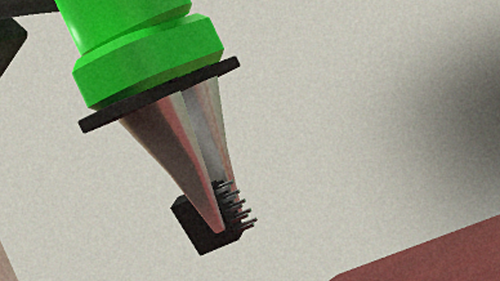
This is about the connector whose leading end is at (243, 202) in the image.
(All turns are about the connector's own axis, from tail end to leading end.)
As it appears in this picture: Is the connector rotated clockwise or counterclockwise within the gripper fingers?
Counterclockwise

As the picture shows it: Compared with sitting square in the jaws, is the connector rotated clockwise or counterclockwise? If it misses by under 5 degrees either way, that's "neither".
Counterclockwise
